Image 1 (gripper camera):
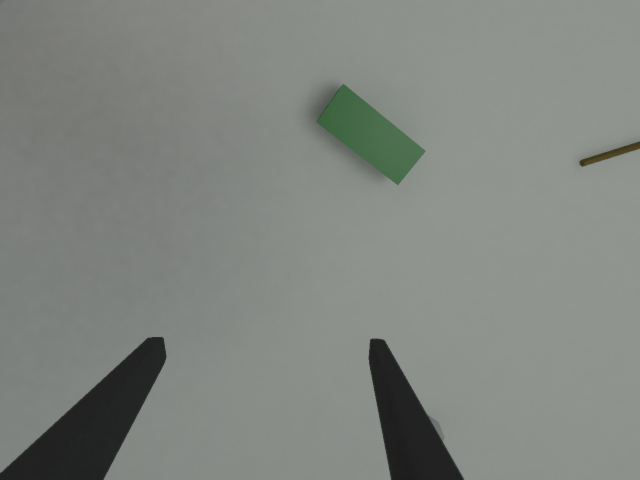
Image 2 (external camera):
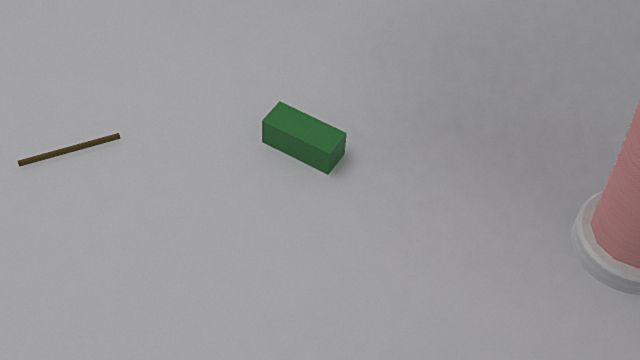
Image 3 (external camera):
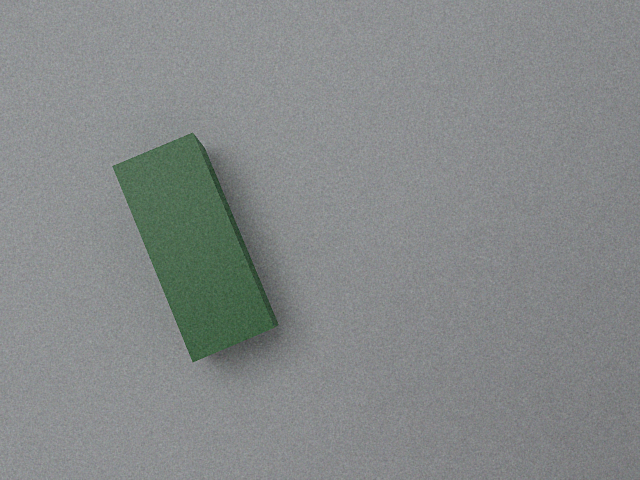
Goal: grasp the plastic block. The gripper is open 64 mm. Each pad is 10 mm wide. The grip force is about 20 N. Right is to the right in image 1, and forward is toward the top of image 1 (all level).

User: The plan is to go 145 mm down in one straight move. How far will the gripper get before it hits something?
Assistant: All the way
